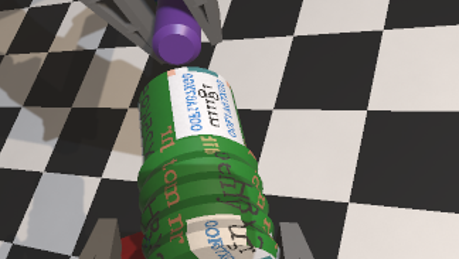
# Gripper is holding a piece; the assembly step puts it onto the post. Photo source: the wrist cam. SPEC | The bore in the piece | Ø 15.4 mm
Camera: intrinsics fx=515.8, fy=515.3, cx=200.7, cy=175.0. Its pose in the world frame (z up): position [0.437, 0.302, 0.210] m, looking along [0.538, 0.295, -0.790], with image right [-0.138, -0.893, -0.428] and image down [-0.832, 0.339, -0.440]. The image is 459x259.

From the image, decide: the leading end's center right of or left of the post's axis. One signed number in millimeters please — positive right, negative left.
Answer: 3.7

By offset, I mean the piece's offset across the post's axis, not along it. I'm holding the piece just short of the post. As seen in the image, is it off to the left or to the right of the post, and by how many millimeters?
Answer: To the right, 3.7 mm

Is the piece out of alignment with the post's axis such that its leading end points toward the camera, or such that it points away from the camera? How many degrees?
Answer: Toward, 2°

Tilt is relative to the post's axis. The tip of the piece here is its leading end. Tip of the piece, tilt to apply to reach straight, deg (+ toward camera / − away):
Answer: -2°

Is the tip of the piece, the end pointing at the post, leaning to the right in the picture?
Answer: No

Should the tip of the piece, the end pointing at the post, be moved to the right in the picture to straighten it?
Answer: Yes

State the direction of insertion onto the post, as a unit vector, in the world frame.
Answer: [0.98, -0.07, -0.20]

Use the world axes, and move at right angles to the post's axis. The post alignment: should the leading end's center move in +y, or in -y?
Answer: +y

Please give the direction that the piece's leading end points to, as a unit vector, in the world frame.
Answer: [1.00, 0.04, -0.09]

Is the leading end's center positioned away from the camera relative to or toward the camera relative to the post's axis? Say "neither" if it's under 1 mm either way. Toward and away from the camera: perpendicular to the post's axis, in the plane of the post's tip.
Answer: Toward

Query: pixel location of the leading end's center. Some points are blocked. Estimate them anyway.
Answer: (186, 104)

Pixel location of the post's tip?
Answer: (176, 49)

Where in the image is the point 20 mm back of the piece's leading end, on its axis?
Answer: (195, 162)

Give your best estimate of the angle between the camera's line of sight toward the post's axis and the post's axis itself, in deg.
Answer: 35°

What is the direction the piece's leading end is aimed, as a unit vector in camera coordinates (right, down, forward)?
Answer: [-0.13, -0.78, 0.62]

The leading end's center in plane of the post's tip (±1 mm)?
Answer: No

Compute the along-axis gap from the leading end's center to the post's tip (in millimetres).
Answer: 26.9 mm

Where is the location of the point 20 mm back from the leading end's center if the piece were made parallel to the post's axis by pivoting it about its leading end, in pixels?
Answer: (183, 160)

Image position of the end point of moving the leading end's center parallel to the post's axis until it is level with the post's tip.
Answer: (189, 43)
